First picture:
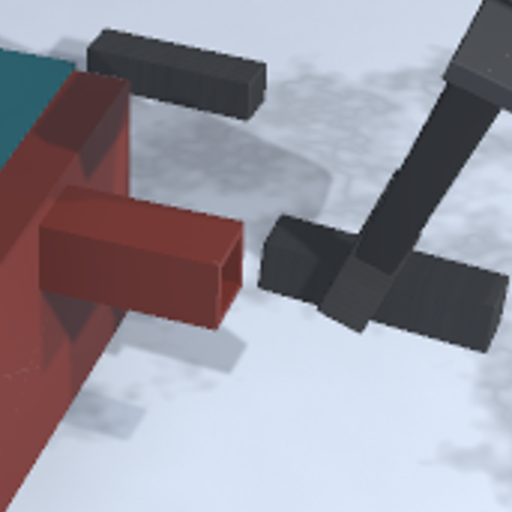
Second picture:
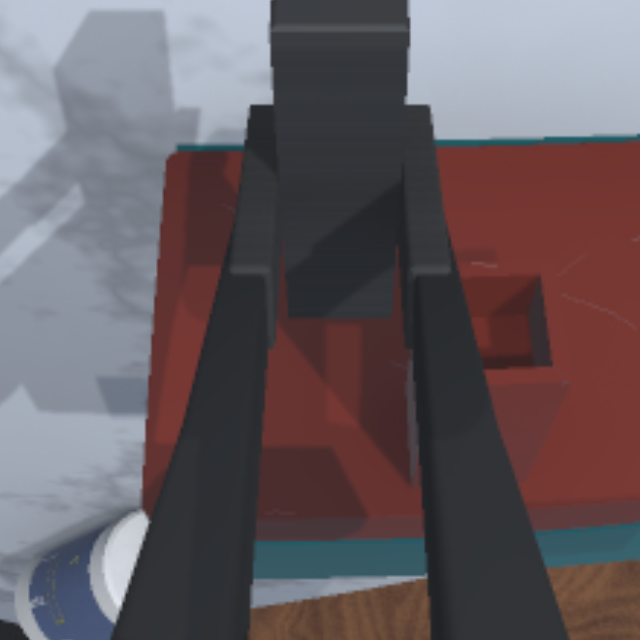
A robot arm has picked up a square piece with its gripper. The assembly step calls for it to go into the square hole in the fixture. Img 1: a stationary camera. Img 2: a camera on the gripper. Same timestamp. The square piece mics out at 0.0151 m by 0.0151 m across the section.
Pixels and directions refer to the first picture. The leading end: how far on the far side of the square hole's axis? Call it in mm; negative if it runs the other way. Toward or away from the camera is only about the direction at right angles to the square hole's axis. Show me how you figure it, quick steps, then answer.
The first picture: leading end at [268, 250], square hole at [230, 276]
The second picture: leading end at [340, 277], square hole at [495, 321]
Let g be the gap along the axis, d the offset away from the first picture's camera, and s the offset downward in the first picture
s ≈ -8.7 mm
In the first picture it looks 8.0 mm out along the axis: 0.97 g + 0.23 d = 8.0
In the second picture it looks -24.3 mm across the axis (right is positive): -0.95 d + 0.32 s = -24.3
Solving: g = 2.9 mm, d = 22.6 mm
Answer: 22.6

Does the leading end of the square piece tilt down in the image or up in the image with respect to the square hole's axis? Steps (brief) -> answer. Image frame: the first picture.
Leading end at [268, 250]
50 mm back along its center line: [461, 304]
If it were straight, that would be at [463, 292]
The difference has a component of 12.2 px down in the image
At about 3.87 px/mm, that's 12.2 / 3.87 = 3.2 mm
Its rear end leans asin(3.2 / 50) = 4° that way, so its leading end points up in the image
Answer: Up

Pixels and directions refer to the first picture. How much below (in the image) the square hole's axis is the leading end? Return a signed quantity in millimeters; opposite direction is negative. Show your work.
Leading end at [268, 250], square hole at [230, 276]
Gap along the axis ≈ 2.9 mm
Pushed straight in, it lands at [257, 248]
Its miss has a component of 32.7 px up in the image
Scale that way ≈ 3.77 px/mm
Offset = 32.7 / 3.77 = 8.7 mm
Answer: -8.7

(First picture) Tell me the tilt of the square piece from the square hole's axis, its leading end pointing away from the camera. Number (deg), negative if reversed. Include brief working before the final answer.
If it were straight, the square piece would be seen about 77° from end-on
It's seen about 80° from end-on
Its rear end leans 80 - 77 = 3° farther from the camera, so its leading end points closer to the camera
Answer: -3
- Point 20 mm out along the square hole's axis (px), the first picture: [308, 293]
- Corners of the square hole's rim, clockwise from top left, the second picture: [439, 278], [540, 274], [552, 366], [446, 371]
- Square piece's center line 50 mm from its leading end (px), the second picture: [339, 40]
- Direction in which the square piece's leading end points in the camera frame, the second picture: [0.00, 0.71, 0.70]
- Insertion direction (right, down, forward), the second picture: [0.00, 0.66, 0.75]
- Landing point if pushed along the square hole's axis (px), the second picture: [340, 287]

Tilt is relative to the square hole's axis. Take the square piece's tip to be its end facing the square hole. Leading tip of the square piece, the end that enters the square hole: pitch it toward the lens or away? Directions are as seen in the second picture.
Away

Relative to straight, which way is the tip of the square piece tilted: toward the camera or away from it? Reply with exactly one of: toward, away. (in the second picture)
toward
